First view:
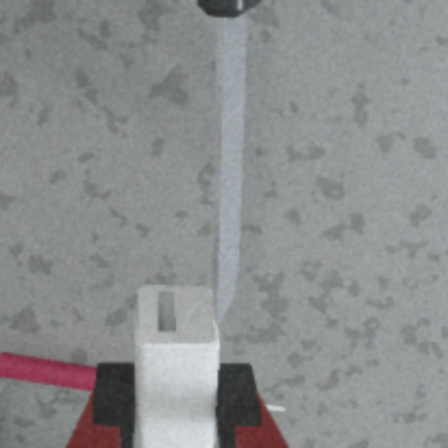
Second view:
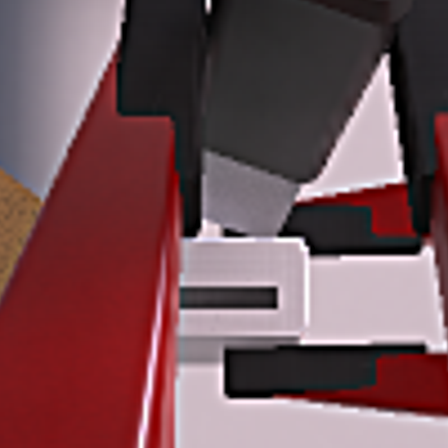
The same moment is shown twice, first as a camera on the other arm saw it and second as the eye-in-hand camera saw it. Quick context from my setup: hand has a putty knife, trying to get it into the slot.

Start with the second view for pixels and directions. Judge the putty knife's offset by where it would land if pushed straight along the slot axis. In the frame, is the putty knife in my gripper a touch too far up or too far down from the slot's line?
up
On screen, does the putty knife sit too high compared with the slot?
Yes
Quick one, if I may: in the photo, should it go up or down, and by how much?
Down, 13.7 mm
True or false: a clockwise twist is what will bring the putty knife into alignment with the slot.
False
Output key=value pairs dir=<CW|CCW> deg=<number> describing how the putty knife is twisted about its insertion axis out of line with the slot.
dir=CW deg=20
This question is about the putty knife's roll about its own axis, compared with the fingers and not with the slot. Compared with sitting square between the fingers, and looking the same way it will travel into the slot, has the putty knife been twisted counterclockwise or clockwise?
clockwise
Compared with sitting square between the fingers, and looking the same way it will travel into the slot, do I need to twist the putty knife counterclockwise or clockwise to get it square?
counterclockwise
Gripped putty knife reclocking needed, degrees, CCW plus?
+20°
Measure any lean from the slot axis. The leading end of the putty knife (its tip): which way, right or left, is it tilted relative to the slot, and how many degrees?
Left, 3°
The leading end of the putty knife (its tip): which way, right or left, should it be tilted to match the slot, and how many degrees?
Right, 3°
